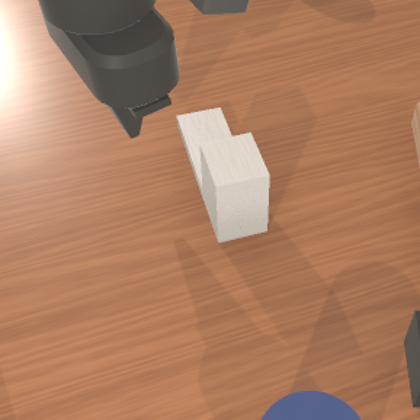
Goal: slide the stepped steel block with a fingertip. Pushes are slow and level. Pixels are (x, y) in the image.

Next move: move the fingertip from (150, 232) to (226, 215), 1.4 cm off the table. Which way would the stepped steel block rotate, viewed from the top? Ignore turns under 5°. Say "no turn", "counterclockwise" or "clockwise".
counterclockwise
